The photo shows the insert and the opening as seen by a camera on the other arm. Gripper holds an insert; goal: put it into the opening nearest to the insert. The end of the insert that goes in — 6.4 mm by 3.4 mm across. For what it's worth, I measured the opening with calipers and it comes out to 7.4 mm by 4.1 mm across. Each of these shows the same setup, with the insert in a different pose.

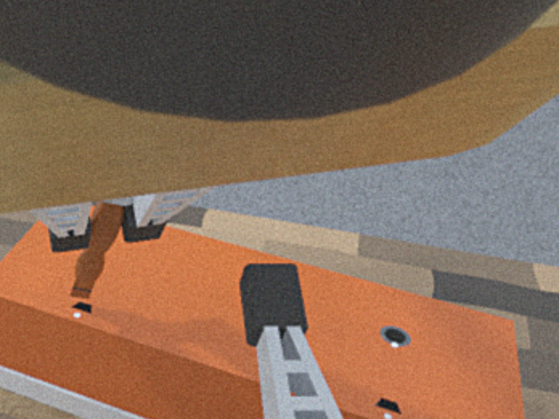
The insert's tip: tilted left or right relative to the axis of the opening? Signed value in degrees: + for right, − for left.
-10
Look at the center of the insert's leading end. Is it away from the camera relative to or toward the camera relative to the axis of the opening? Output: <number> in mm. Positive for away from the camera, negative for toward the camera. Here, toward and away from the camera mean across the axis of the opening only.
-1.9
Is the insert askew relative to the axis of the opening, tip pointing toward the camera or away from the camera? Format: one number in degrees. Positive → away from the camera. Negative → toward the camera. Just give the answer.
16

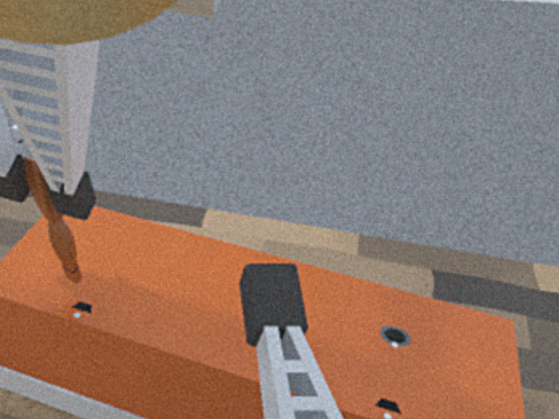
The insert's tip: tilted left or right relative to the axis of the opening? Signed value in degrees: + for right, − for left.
17
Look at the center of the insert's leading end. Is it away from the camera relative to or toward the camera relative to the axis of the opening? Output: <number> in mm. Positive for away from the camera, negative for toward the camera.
7.4
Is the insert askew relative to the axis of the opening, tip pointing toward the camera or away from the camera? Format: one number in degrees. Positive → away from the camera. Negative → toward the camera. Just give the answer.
-2

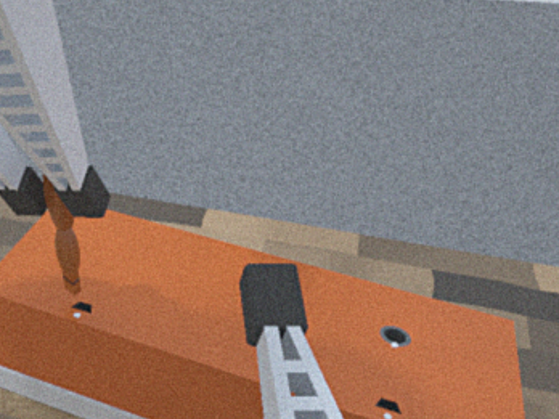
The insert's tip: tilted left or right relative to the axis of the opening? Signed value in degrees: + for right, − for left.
9
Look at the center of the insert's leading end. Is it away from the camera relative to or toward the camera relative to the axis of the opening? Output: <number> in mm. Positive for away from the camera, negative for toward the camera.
2.7
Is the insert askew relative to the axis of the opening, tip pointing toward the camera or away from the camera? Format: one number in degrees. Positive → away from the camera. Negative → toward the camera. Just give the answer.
-4

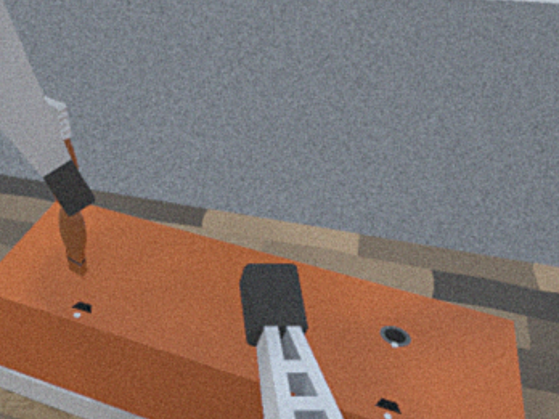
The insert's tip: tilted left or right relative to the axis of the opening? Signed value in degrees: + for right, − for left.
10
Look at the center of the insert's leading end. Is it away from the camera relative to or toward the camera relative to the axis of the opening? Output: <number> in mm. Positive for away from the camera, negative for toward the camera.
-4.0
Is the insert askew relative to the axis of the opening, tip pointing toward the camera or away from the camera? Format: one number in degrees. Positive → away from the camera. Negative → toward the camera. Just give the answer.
-1

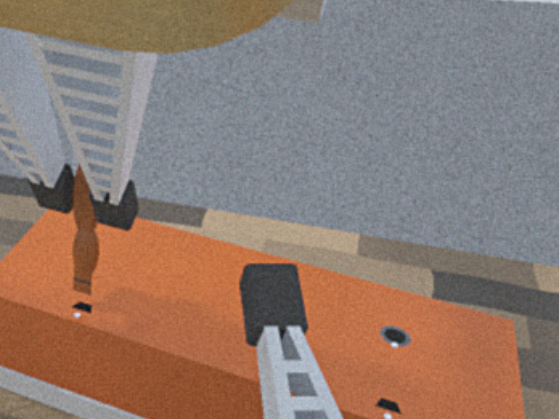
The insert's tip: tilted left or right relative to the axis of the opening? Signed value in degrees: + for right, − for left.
0
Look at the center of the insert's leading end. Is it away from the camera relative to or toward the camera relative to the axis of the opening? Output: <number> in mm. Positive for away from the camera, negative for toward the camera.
0.0
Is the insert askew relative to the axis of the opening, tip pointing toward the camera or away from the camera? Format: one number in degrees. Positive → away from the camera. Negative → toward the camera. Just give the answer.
0

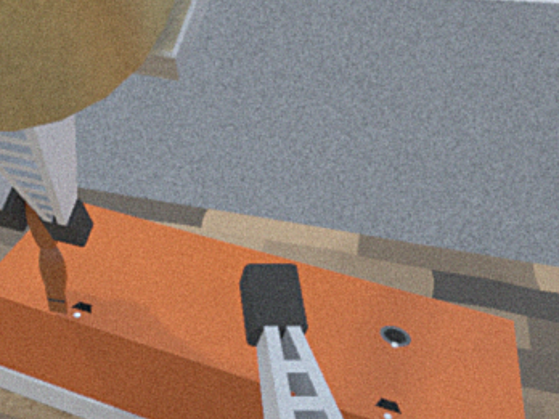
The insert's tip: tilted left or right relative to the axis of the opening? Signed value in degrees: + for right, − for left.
10
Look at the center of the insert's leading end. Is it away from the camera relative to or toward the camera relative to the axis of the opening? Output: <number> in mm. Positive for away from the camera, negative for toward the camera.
-4.8
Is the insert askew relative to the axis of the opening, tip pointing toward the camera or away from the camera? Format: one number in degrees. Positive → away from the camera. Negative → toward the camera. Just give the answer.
-4

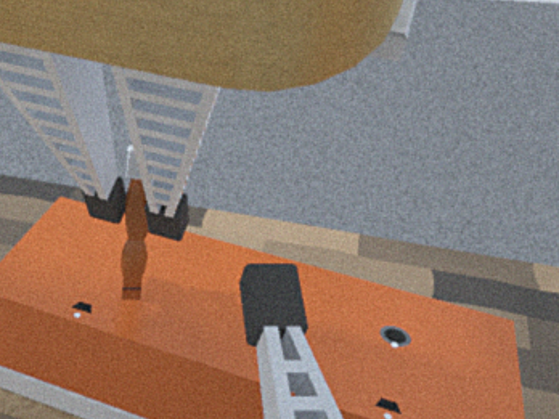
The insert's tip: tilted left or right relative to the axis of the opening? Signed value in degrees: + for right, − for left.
0
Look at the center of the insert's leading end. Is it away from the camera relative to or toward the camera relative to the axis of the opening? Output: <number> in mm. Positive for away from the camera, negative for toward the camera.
6.7
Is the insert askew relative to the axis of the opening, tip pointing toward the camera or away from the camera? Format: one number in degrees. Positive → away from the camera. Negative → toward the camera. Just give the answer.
0

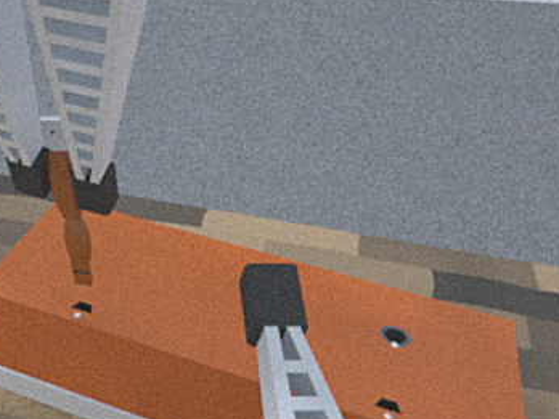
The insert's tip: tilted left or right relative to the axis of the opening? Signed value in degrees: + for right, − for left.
11
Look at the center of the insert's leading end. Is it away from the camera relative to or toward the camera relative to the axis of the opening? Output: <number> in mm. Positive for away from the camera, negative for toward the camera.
1.3
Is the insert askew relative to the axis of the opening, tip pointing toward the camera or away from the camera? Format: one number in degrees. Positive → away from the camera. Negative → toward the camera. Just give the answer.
-5
